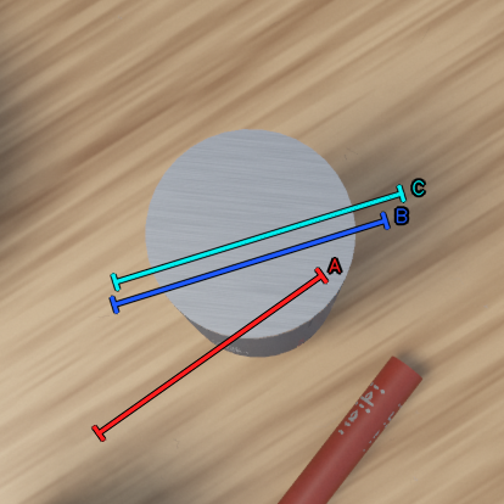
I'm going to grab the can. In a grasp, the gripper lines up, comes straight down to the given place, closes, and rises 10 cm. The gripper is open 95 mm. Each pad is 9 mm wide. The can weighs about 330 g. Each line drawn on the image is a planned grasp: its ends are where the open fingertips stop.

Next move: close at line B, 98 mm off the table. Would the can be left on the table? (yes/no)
no
